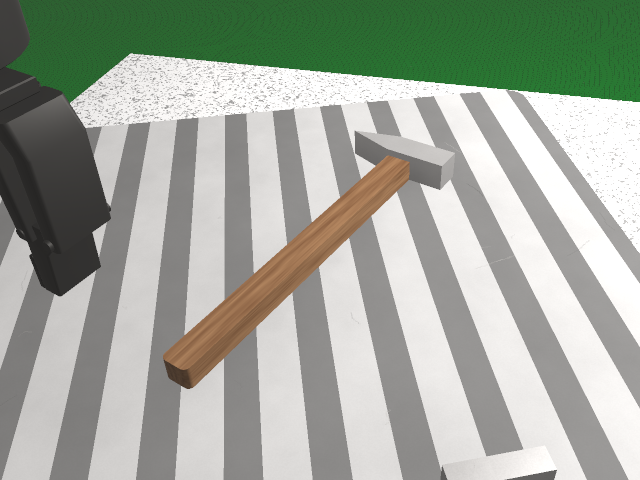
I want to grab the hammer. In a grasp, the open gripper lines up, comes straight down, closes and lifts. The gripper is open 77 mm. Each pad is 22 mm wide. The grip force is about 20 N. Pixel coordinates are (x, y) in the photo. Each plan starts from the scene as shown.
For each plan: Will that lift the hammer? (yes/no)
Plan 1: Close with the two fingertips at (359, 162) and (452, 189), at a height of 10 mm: yes
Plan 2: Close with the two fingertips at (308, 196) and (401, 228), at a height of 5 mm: yes
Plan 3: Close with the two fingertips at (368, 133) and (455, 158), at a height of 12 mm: no
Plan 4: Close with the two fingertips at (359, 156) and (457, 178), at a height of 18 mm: no
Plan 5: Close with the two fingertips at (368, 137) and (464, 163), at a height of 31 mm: no
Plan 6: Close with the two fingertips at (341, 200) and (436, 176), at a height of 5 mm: no
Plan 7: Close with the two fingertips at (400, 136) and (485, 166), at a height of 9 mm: no
